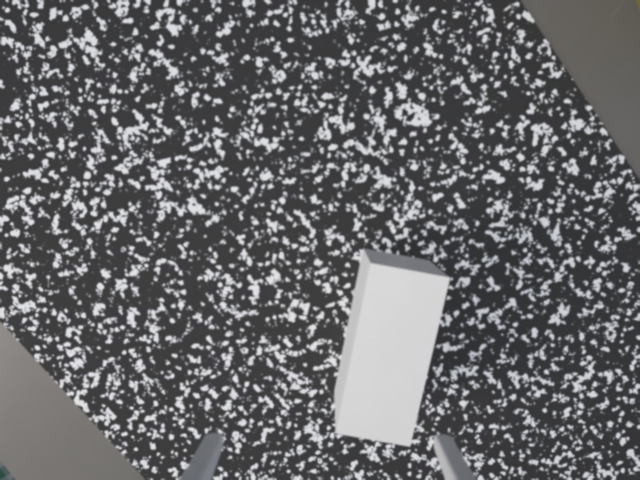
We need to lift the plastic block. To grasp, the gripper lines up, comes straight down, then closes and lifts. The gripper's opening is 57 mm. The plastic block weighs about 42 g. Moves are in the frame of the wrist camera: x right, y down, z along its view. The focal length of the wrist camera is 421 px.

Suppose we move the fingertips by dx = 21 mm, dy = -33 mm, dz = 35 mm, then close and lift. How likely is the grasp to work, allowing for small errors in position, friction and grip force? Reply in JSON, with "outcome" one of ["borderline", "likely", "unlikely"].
{"outcome": "likely"}

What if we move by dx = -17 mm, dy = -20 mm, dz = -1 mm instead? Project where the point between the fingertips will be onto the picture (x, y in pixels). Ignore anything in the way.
[262, 368]

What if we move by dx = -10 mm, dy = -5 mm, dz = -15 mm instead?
[288, 450]
